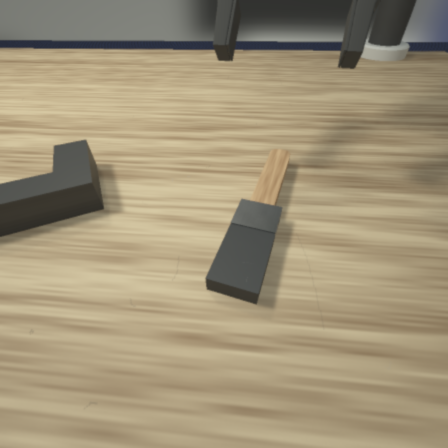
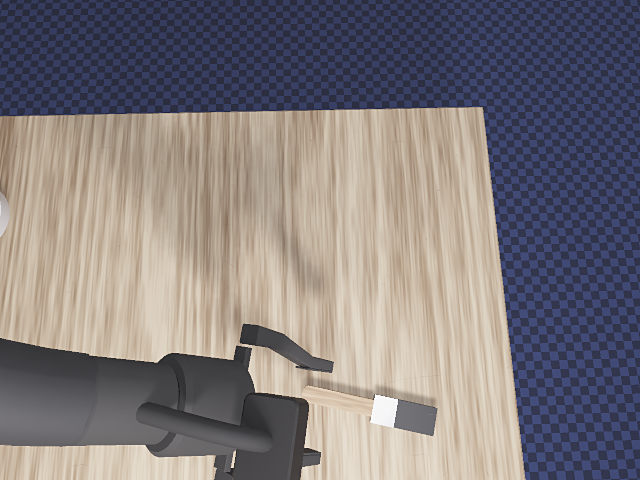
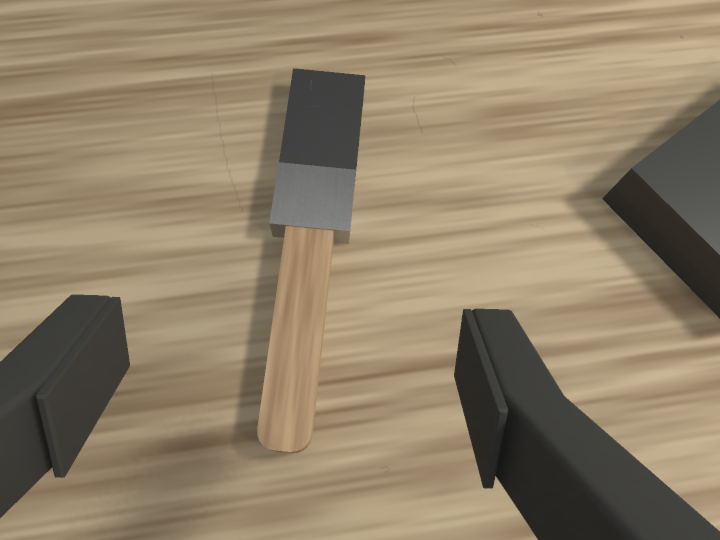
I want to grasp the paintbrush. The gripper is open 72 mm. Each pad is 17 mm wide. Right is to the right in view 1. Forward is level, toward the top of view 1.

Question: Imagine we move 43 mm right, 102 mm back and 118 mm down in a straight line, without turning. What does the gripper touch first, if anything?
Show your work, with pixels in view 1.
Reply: Path of the gripper's tip: (283, 56) to (342, 286)
Height above the table: 90 mm to -28 mm
After 100 mm, a finger hits the paintbrush at (256, 193).
Answer: The paintbrush
